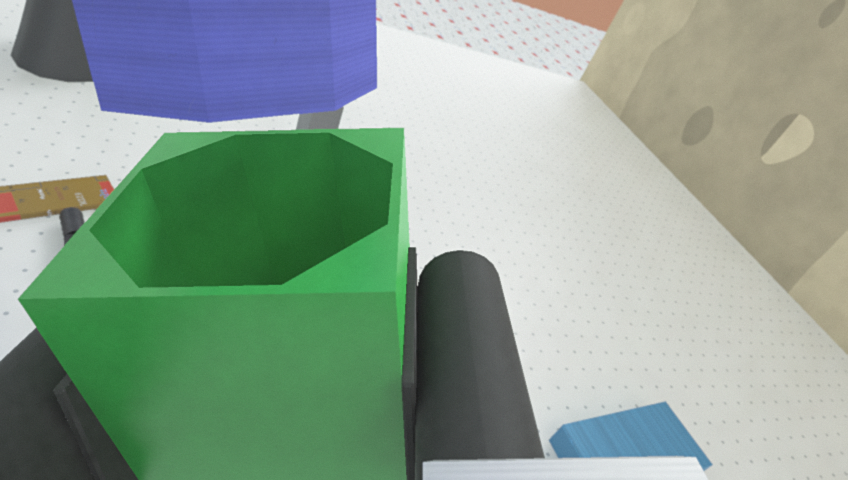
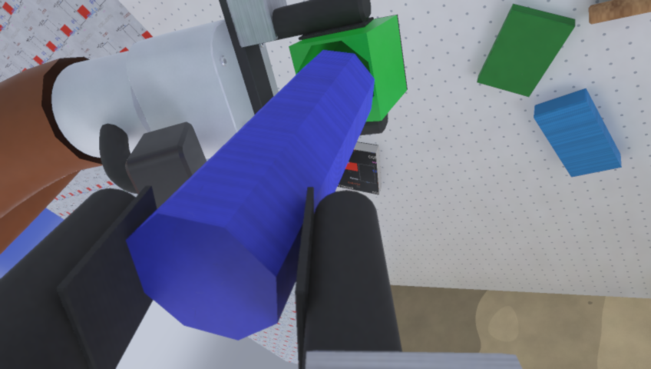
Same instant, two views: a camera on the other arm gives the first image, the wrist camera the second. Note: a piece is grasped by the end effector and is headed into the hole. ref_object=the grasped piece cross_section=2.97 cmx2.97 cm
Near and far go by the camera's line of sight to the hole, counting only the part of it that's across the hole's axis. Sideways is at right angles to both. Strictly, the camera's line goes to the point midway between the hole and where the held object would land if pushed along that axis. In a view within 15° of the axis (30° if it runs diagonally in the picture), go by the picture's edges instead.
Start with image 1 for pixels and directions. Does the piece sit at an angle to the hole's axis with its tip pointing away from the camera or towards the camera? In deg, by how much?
8° towards
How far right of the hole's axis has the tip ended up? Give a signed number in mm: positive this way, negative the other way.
1.7
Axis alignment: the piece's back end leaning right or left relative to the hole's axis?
right
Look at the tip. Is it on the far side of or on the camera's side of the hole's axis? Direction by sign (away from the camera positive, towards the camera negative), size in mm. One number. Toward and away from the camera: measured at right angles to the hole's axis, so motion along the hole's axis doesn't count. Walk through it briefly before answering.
Image 1: tip at (242, 87), hole at (253, 194)
Image 2: tip at (336, 89), hole at (334, 83)
Let g be the gap along the axis, d the offset away from image 1's camera, and s the offset to the right in image 1
s ≈ 1.7 mm
In image 1 it looks 12.5 mm out along the axis: 0.87 g + 0.5 d - 0.01 s = 12.5
In image 2 it looks 0.8 mm out along the axis: 0.5 g - 0.86 d + 0.09 s = 0.8
Solving: g = 11.1 mm, d = 5.7 mm
Answer: 5.7
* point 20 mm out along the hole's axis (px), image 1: (210, 24)
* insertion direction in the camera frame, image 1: [0.02, 0.80, 0.60]
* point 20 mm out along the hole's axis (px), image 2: (314, 98)
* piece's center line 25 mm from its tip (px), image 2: (319, 113)
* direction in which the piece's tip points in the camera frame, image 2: [0.26, -0.53, 0.81]
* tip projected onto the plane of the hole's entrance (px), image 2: (347, 81)
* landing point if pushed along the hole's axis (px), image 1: (262, 170)
